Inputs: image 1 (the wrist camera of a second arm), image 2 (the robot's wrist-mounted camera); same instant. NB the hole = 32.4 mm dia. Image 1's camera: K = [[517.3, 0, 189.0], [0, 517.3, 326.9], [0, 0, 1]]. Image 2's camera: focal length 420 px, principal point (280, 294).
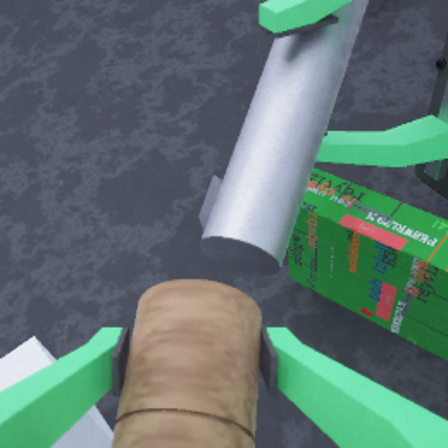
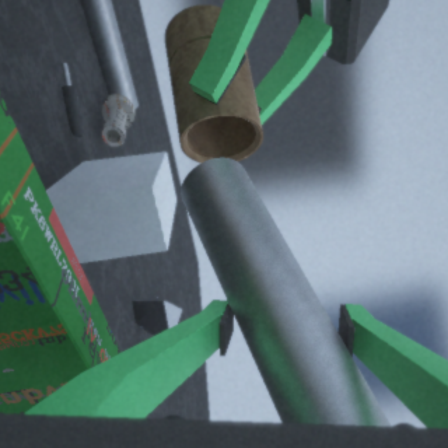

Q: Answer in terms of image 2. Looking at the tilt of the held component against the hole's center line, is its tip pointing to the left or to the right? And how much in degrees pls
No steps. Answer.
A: left, 13 degrees

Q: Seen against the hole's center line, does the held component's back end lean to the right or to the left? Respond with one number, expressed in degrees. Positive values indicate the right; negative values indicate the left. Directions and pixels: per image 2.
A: 13

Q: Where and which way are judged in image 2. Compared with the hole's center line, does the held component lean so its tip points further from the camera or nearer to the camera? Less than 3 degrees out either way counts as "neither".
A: further

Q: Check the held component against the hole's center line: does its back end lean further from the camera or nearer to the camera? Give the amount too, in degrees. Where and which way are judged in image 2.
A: nearer, 16 degrees

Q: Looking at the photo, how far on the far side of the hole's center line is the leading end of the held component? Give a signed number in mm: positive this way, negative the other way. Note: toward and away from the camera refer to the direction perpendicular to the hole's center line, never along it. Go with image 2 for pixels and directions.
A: -10.2
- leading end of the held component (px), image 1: (239, 257)
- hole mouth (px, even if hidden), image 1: (199, 314)
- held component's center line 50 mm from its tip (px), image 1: (281, 135)
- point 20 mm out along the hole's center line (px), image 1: (205, 263)
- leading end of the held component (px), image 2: (214, 186)
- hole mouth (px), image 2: (222, 141)
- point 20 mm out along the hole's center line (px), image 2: (229, 180)
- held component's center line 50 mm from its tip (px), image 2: (260, 277)
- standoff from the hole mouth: 27.7 mm
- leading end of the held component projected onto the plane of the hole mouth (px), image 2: (205, 130)
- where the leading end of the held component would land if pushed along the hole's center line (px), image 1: (233, 325)
